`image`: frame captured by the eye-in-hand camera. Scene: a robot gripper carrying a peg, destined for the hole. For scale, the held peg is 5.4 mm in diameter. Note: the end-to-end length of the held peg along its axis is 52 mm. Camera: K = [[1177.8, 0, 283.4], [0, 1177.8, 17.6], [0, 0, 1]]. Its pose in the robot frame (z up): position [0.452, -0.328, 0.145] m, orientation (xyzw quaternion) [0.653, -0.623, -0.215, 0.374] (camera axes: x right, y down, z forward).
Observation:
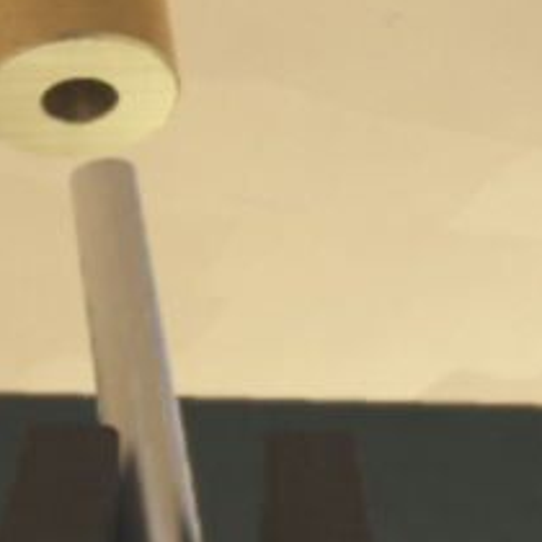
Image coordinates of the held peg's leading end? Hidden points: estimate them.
[103, 176]
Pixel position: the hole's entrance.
[79, 101]
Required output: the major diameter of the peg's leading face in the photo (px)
69 px
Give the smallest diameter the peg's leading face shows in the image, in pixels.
35 px
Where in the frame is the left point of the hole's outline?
[41, 105]
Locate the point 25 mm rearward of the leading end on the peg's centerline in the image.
[152, 501]
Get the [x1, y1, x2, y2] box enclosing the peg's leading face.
[68, 157, 137, 194]
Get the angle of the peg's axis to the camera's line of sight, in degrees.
59 degrees
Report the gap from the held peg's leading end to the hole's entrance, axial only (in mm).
9.2 mm
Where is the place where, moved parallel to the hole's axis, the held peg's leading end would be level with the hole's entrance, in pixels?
[93, 83]
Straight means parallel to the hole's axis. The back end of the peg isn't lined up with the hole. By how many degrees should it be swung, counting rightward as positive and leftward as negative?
-2°
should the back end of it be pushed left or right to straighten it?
left
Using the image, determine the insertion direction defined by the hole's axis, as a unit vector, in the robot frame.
[0.00, 0.00, -1.00]
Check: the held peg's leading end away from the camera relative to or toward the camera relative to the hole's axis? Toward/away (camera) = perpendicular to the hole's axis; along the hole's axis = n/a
Toward
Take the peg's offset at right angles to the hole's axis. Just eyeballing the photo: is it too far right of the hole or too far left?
It's too far right.
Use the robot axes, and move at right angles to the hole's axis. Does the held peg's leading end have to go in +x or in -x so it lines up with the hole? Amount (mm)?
-x, 2.4 mm
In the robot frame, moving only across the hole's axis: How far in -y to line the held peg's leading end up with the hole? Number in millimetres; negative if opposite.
-1.1
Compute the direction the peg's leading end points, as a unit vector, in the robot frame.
[0.03, 0.04, -1.00]
